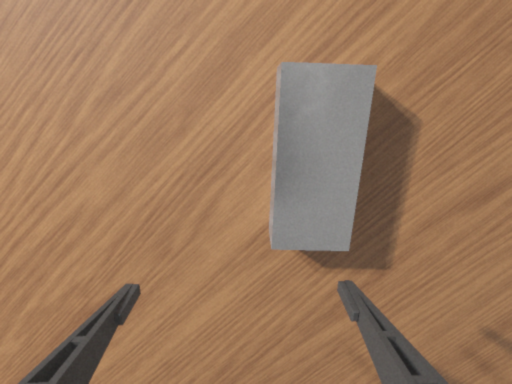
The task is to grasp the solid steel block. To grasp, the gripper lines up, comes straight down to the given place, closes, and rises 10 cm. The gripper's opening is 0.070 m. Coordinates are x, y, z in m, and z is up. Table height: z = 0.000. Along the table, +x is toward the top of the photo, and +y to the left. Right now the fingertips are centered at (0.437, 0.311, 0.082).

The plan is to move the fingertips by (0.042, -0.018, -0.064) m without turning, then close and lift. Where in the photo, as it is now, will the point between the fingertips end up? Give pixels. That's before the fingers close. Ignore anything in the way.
(276, 141)

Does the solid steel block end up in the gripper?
No
